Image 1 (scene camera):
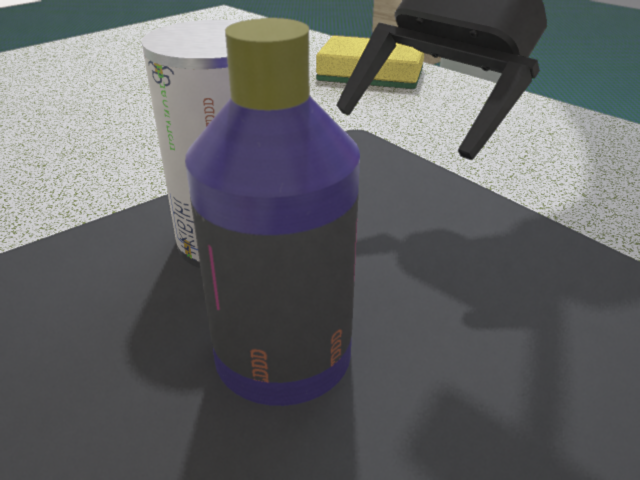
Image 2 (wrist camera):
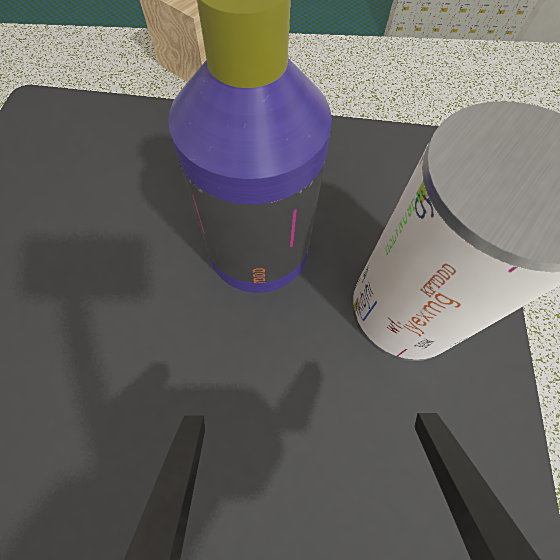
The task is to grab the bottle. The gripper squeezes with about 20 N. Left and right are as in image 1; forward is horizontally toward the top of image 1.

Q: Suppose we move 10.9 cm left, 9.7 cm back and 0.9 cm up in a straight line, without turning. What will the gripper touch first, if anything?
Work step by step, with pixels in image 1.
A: Path of the gripper's tip: (398, 132) to (159, 212)
Height above the table: 7.0 cm to 7.9 cm
After 4.3 cm, a finger hits the can at (279, 120).
Answer: The can
